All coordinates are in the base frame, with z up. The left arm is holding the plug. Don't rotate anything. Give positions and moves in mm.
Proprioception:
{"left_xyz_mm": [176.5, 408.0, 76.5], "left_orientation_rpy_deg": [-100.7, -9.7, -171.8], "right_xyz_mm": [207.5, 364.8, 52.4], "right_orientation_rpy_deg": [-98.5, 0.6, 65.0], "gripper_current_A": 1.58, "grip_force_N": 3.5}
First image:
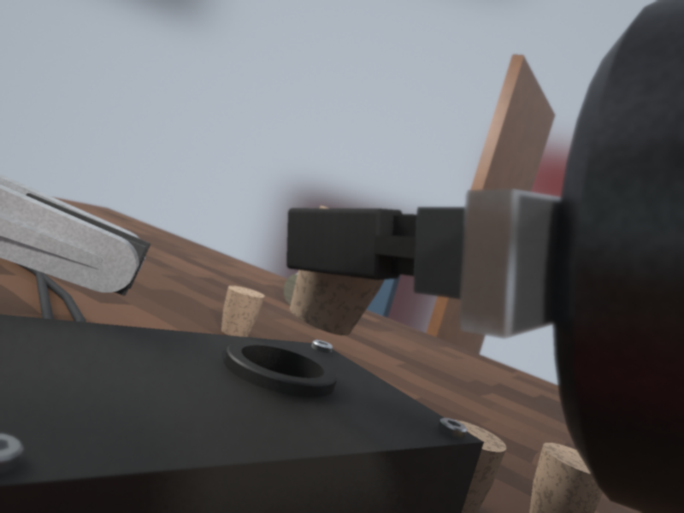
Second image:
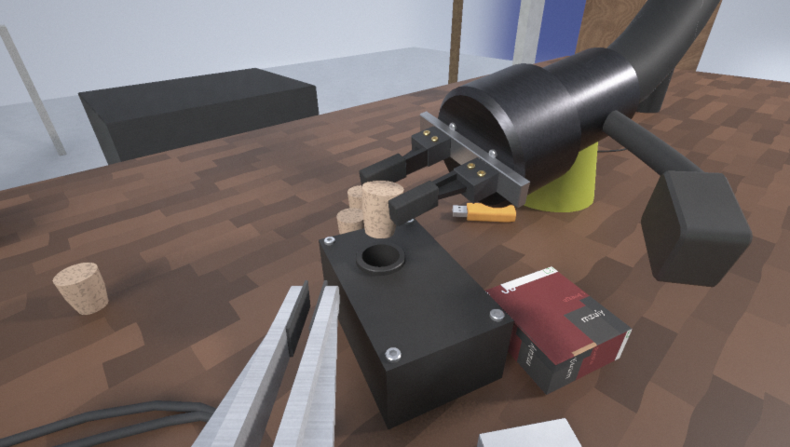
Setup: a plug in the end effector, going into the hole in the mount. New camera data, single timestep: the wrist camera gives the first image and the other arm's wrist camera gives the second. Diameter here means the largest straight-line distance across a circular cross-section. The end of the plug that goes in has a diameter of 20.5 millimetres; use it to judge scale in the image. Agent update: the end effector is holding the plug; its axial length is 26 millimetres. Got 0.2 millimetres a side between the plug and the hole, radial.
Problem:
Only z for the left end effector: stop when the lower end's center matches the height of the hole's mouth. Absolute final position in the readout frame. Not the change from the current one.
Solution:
[176.5, 408.0, 64.8]
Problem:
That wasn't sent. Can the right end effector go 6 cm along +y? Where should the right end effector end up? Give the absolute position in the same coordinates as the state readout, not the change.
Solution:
[207.5, 424.8, 52.4]
